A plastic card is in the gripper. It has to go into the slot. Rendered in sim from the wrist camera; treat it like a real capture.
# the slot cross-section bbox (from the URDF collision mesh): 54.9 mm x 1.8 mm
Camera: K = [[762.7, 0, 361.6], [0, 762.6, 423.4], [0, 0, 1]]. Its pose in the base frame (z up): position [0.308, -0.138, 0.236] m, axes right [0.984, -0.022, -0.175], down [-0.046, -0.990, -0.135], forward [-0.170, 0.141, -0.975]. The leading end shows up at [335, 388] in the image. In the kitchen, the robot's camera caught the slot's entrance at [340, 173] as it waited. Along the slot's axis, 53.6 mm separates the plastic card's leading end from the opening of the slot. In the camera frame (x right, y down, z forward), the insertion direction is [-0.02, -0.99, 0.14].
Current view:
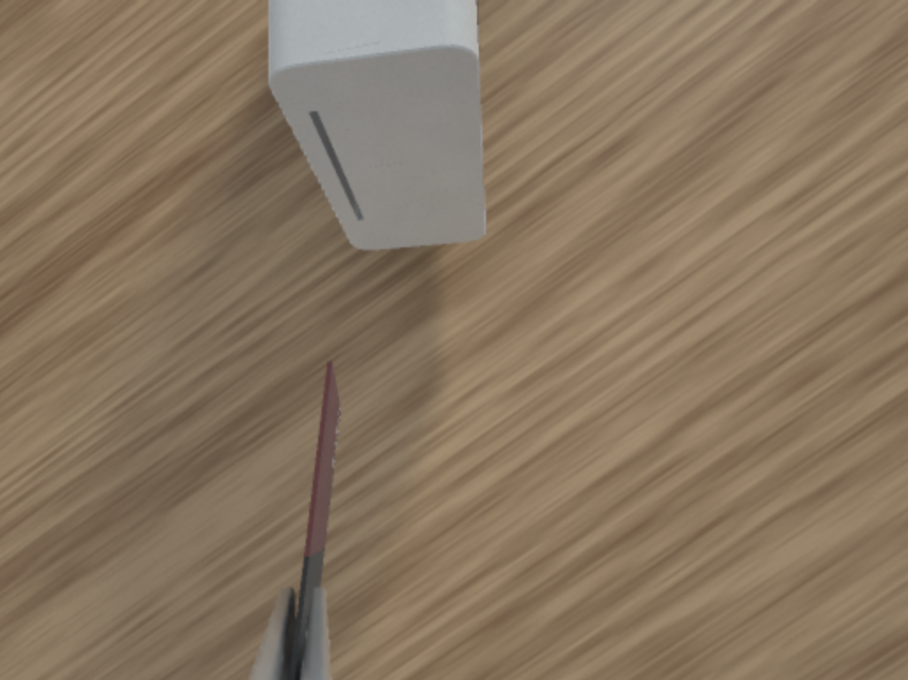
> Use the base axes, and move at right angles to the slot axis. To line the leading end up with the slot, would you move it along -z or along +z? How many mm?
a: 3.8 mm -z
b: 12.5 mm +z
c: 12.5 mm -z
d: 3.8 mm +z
c
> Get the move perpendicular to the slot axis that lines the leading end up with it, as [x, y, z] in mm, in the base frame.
[-0.5, 0.0, -12.5]
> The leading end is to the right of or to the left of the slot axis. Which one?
Left
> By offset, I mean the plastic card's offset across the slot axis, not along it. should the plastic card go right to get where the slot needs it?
yes
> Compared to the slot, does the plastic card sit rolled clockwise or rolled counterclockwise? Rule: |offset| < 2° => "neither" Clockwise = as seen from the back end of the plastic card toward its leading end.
Clockwise
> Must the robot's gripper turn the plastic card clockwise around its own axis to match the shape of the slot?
No
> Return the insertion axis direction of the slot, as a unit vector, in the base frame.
[0.00, 1.00, 0.00]
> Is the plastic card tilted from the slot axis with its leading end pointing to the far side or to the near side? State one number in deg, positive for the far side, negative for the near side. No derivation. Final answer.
-1
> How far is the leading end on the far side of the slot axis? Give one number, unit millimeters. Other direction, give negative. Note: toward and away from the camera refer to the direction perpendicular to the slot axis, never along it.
-12.4
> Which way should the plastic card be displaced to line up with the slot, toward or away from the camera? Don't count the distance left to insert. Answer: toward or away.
away
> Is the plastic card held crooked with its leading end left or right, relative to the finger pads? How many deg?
6° right
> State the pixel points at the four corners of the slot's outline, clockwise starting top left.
[309, 113], [317, 112], [364, 219], [357, 219]
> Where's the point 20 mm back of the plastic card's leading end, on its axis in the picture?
[324, 484]
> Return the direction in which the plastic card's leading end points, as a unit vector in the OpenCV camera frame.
[0.11, -0.98, 0.13]
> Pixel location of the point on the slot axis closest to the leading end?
[344, 398]
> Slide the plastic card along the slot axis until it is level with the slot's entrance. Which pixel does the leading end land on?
[331, 147]
